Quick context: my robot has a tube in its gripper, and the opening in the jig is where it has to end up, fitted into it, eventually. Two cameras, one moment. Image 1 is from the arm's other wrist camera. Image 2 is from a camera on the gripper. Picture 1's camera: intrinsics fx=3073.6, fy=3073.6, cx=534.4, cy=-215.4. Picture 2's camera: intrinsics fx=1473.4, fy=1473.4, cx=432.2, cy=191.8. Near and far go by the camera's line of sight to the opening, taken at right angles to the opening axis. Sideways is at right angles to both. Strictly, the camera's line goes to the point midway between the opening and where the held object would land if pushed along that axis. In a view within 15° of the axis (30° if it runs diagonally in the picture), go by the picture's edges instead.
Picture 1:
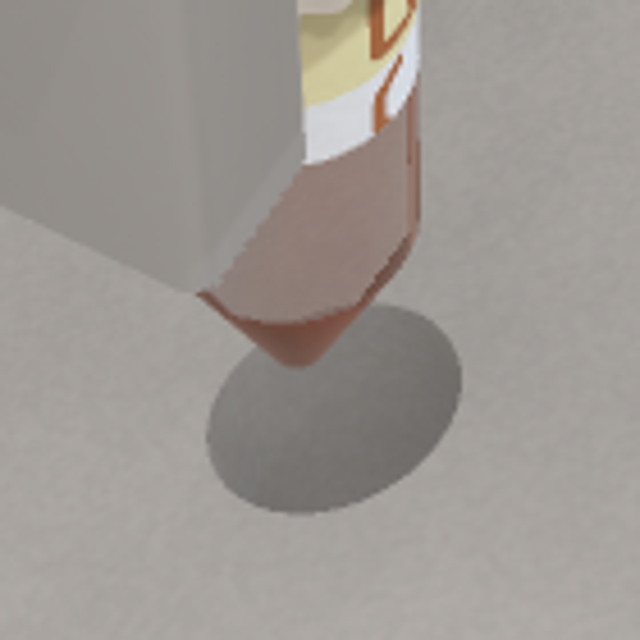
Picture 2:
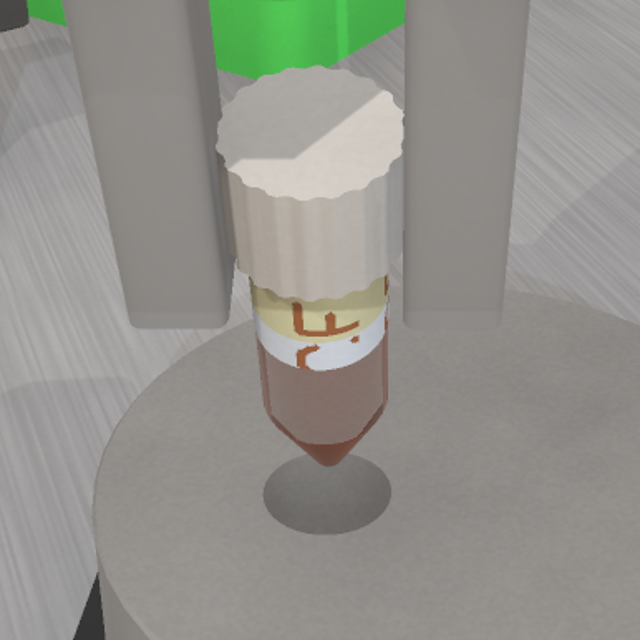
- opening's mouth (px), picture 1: (333, 405)
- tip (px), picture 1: (297, 341)
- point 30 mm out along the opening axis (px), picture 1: (158, 29)
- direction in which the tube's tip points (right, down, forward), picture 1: [-0.02, 0.68, 0.73]
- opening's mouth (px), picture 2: (327, 491)
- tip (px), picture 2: (329, 454)
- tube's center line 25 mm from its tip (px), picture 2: (321, 323)
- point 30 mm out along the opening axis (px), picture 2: (324, 277)
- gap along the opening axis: 5.0 mm
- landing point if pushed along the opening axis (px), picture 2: (329, 487)
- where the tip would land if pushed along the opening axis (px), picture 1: (324, 399)

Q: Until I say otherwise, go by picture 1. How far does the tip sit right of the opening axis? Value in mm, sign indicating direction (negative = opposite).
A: -0.3

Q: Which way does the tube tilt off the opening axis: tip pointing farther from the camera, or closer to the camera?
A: farther

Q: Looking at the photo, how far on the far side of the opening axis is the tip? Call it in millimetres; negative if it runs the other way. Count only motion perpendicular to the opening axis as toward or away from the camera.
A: 0.8

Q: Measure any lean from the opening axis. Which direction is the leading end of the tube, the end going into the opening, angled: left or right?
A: left

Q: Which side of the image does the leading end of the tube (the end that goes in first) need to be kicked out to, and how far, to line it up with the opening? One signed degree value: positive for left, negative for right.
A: -11°

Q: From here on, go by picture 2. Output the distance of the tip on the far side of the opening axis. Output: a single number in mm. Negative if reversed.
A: 0.8

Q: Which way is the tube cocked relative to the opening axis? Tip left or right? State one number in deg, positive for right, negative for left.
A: 1

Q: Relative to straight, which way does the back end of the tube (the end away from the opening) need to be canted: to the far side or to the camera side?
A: Far side

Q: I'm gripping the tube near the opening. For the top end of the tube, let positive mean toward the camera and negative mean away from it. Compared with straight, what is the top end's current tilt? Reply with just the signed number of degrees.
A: 19
